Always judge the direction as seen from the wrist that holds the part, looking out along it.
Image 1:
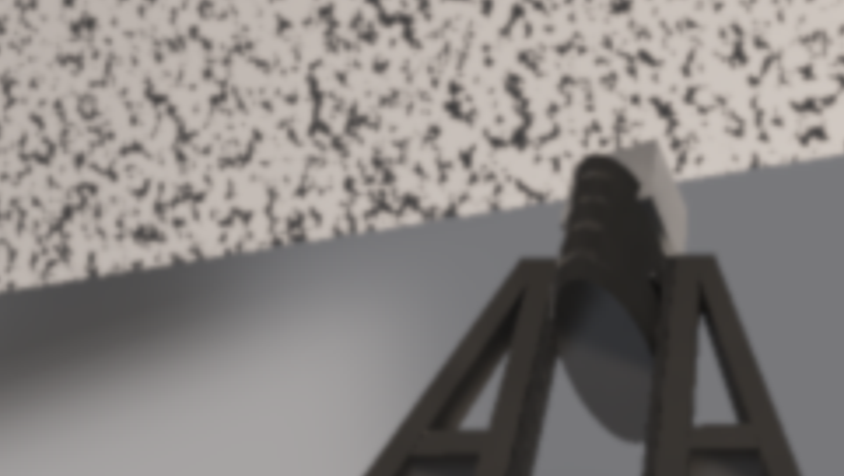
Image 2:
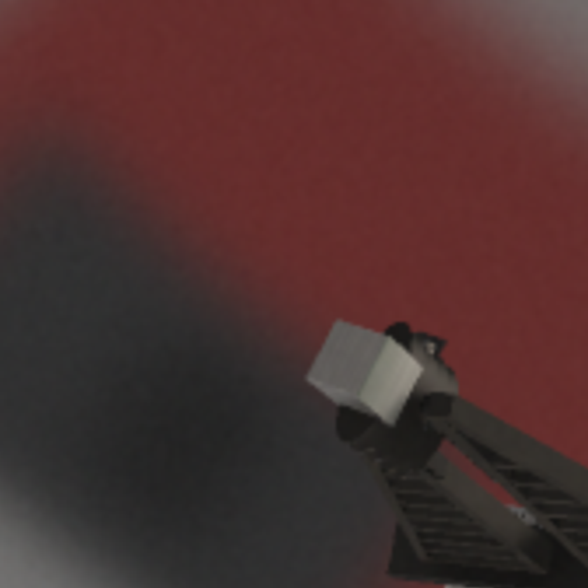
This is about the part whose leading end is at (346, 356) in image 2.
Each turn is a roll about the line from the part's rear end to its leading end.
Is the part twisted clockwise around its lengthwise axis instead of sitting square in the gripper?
no

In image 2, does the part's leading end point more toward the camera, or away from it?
toward
